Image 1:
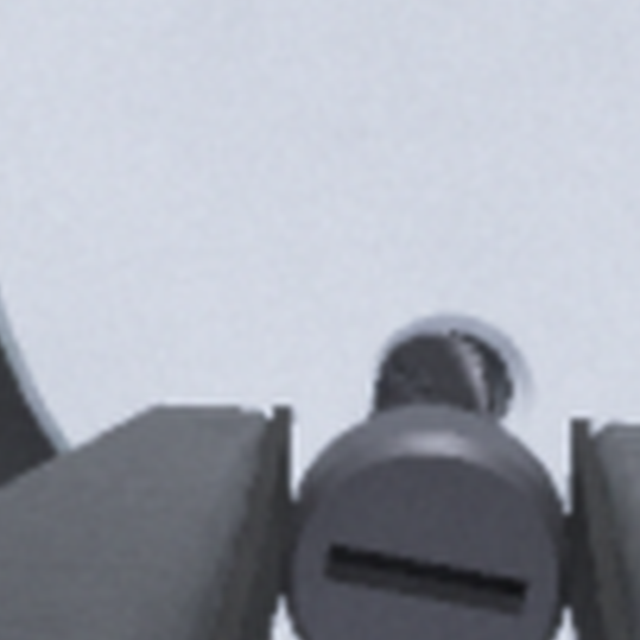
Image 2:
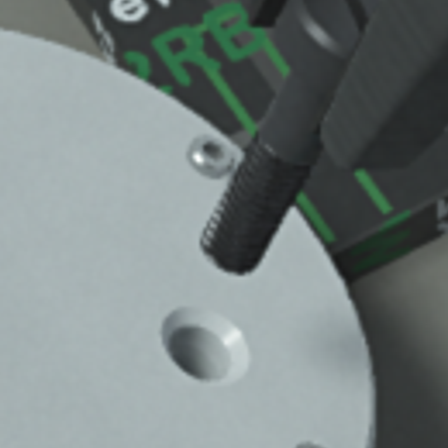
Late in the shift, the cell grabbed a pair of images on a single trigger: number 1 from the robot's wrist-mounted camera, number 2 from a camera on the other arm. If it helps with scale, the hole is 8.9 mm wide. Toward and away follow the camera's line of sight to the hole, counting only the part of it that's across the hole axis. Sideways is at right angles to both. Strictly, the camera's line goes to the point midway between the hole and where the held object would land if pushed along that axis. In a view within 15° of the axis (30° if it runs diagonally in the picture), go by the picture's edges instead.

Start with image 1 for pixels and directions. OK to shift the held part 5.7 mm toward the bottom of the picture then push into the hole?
Not yet. Swing the held part's rear end 4° to the left, pivoting on its tip. Then make that move, and slide it straight in.
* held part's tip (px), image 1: [433, 387]
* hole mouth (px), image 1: [450, 395]
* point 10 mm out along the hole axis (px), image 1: [439, 432]
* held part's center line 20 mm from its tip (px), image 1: [429, 478]
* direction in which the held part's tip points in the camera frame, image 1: [0.01, -0.21, 0.98]
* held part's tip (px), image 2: [228, 252]
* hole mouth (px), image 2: [205, 345]
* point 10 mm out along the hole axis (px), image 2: [237, 297]
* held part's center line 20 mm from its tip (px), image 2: [295, 131]
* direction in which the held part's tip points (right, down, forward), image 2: [-0.41, 0.54, 0.74]
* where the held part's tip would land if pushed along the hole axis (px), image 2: [167, 348]
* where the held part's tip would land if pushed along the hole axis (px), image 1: [456, 319]

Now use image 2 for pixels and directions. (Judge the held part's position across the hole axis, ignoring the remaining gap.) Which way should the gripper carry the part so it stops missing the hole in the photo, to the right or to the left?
It should carry it to the right.

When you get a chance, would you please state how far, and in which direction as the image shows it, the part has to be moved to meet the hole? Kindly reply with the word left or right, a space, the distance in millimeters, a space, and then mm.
right 3.8 mm

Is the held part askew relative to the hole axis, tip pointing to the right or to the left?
right

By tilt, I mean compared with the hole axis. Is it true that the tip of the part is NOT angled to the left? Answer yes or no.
yes
